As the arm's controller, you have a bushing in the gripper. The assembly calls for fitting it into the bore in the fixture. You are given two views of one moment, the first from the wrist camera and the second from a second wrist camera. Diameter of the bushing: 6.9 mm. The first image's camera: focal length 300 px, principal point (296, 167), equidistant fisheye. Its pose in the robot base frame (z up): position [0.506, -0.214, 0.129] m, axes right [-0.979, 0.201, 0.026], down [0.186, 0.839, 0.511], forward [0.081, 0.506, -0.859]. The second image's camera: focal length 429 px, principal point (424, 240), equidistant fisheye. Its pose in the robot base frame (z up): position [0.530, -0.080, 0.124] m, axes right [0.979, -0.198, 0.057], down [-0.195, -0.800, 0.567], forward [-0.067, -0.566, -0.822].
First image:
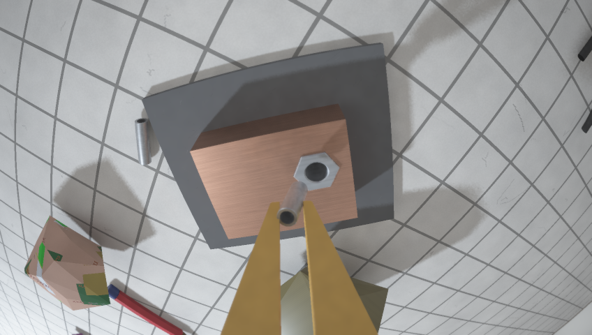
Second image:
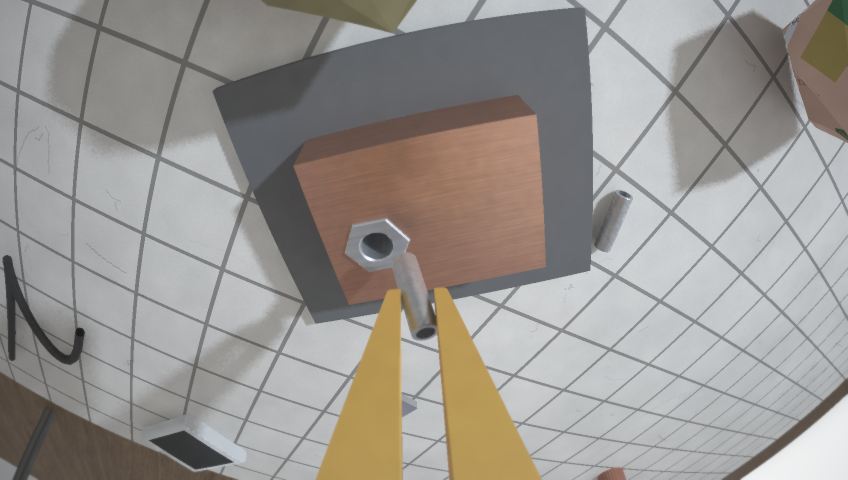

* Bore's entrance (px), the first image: (316, 172)
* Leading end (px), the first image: (298, 189)
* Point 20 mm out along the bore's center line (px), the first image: (321, 202)
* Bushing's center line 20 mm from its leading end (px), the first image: (288, 213)
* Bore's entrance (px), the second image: (376, 247)
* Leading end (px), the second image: (403, 261)
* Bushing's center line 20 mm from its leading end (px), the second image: (422, 322)
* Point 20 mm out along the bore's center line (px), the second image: (374, 294)
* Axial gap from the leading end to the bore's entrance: 9.2 mm
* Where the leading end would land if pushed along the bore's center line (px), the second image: (403, 241)
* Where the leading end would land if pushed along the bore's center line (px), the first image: (298, 176)
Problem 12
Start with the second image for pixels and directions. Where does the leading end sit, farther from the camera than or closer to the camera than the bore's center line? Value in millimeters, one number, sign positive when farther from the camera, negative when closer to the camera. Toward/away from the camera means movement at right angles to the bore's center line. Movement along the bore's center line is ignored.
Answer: -2.1
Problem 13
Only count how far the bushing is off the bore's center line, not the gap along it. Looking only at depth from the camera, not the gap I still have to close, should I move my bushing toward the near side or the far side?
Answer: Toward the far side.
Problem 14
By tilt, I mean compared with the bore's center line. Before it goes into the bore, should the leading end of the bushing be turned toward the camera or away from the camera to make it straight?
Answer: away
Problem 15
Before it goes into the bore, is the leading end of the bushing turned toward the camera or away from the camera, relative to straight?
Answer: toward
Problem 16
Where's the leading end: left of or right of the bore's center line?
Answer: Right
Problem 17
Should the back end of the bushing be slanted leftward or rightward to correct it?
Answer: It should be slanted leftward.
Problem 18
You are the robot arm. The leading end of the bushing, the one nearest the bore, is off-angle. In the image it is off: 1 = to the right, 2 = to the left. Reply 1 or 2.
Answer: 2
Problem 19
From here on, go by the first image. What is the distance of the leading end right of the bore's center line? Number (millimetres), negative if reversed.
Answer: -7.8
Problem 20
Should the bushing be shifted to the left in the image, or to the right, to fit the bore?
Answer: It should be shifted to the right.
